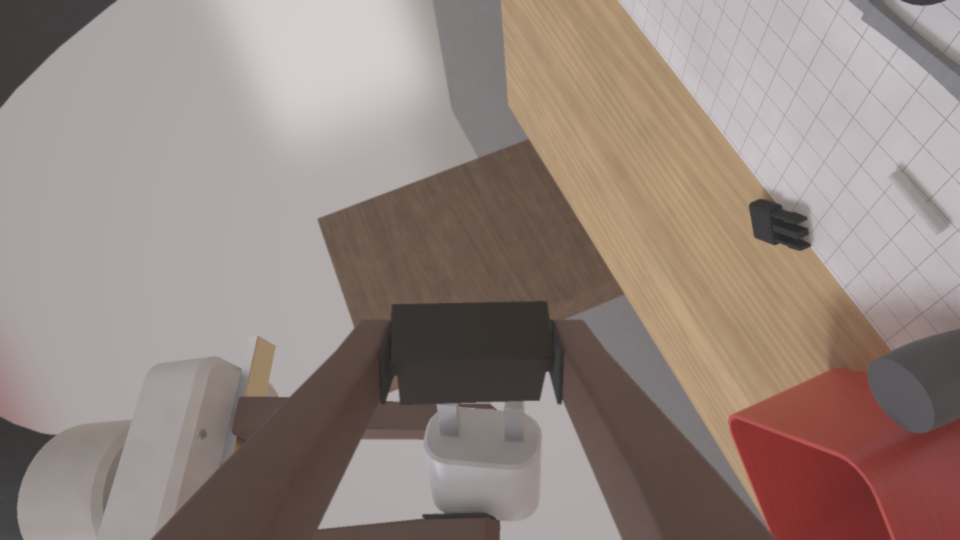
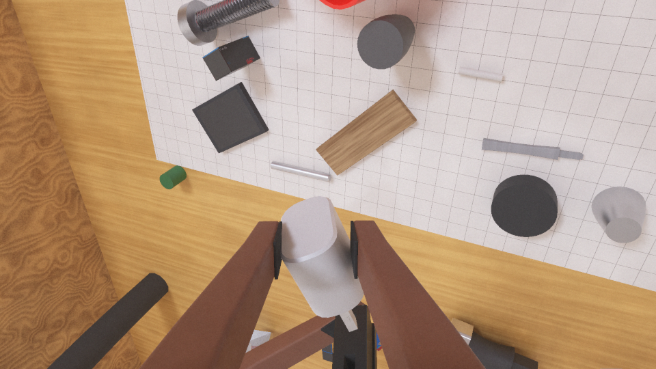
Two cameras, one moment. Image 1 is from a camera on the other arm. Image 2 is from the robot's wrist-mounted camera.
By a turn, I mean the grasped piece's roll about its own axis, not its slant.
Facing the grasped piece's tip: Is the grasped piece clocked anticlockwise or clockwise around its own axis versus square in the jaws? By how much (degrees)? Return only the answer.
4° clockwise
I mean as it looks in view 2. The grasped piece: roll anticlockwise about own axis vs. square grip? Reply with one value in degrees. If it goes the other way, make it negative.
+4
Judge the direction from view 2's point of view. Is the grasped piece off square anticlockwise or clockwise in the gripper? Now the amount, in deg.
4° anticlockwise
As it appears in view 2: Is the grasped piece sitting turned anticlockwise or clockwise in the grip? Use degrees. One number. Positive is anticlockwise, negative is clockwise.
+4
